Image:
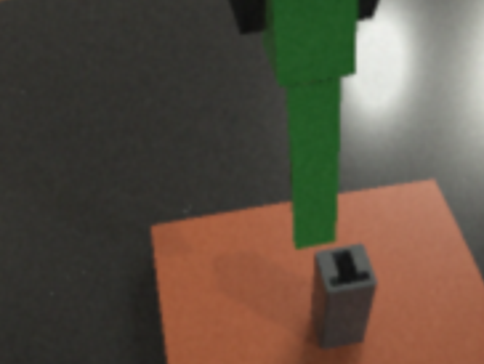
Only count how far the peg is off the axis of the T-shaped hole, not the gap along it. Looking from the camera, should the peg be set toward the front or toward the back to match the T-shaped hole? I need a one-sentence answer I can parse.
It should be set toward the front.
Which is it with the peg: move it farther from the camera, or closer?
Move it closer to the camera, 3.7 mm.
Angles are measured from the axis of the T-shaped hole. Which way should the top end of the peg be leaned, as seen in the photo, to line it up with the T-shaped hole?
Right
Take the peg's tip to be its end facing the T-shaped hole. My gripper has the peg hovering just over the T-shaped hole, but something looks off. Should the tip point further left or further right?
Further left.
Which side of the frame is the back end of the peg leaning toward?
Left
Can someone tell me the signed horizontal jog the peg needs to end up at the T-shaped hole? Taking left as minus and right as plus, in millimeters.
+12.1 mm
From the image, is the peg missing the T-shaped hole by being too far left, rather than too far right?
Yes
